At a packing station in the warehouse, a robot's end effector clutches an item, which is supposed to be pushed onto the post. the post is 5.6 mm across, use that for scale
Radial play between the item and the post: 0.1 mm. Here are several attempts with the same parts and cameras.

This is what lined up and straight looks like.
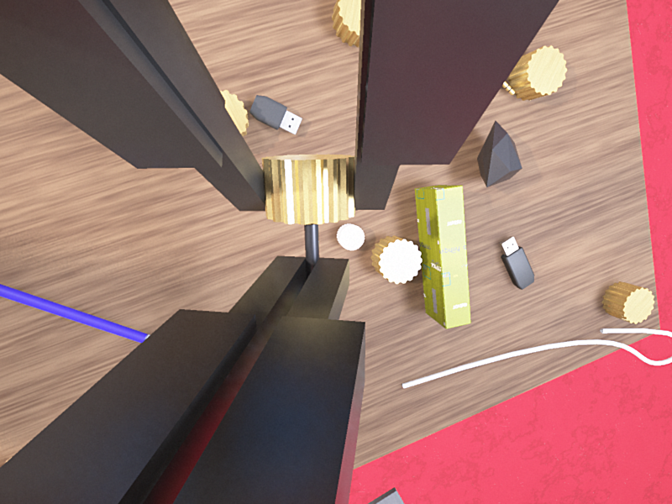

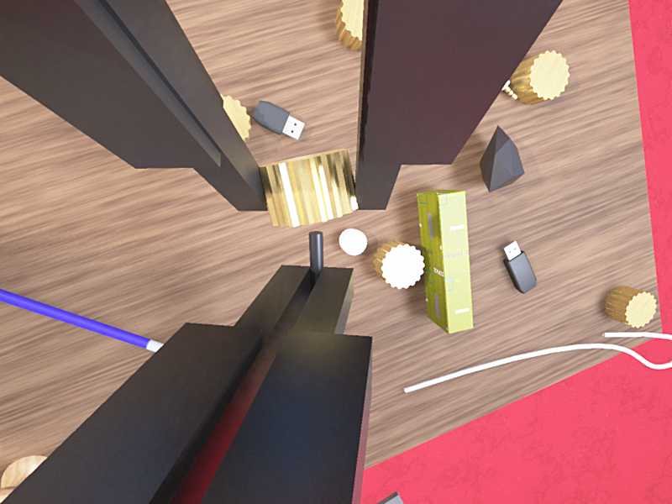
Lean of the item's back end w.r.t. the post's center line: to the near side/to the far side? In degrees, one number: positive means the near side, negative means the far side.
-1

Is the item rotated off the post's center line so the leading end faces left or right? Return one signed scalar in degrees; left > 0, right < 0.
-10

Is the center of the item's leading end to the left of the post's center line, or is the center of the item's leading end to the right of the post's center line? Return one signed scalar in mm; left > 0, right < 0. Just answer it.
0.0

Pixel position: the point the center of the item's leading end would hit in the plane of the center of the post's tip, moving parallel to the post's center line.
[315, 232]

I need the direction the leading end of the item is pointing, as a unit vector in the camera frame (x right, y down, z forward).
[0.19, 0.94, 0.29]
